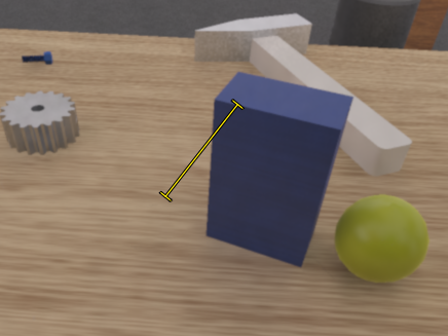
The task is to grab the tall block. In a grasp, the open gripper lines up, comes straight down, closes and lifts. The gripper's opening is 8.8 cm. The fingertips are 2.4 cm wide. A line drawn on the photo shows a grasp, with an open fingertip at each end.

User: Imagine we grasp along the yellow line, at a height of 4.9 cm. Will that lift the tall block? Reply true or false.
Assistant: true
